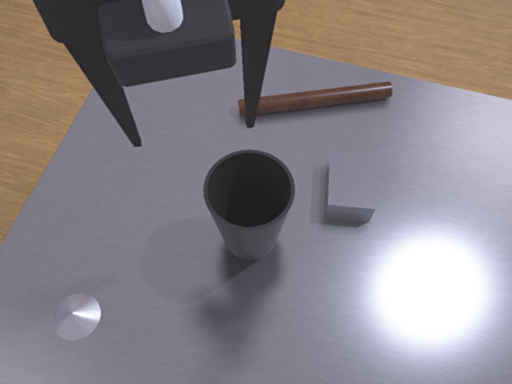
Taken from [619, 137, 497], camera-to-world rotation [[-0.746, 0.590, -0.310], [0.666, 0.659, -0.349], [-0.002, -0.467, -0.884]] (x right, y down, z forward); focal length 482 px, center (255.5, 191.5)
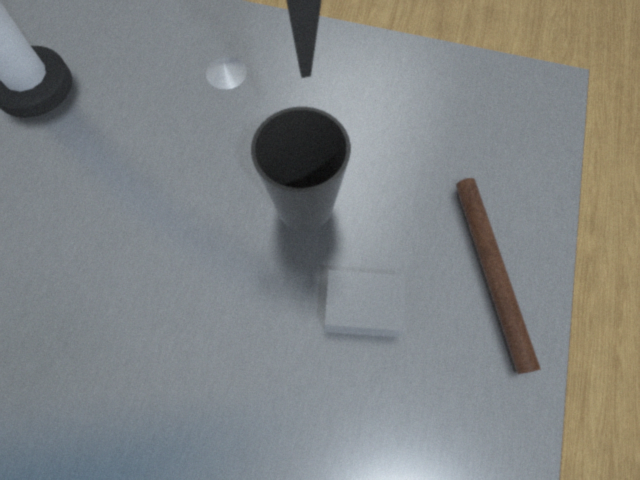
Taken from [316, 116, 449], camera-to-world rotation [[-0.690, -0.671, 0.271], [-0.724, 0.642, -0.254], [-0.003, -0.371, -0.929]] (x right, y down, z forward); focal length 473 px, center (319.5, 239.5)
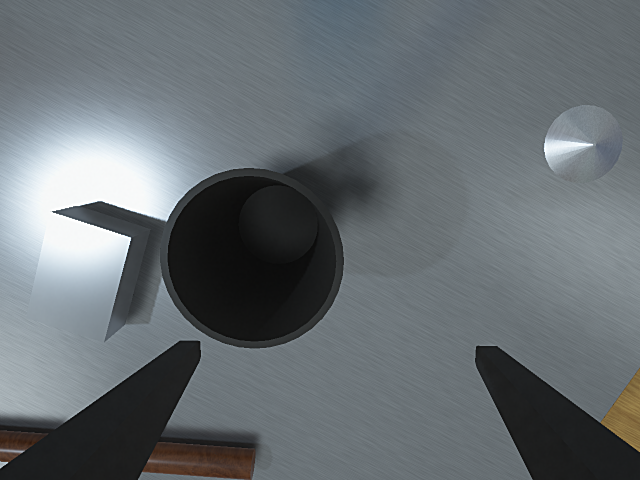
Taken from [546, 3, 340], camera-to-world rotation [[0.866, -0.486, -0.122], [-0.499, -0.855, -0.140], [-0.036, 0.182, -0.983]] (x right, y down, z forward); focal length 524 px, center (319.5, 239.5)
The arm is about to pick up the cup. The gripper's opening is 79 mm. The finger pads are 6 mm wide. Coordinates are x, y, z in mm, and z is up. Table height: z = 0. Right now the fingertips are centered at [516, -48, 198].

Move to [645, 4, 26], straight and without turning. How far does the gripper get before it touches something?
All the way

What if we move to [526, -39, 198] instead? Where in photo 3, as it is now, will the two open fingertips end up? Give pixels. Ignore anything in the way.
[212, 308] and [492, 312]

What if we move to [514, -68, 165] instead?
[249, 362] and [472, 366]

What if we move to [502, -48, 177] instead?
[180, 344] and [418, 348]

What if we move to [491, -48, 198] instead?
[129, 387] and [398, 393]

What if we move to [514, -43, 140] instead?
[226, 285] and [426, 288]

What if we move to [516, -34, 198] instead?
[174, 308] and [452, 313]

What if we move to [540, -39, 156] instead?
[272, 253] and [493, 256]

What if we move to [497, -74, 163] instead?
[218, 396] and [436, 400]
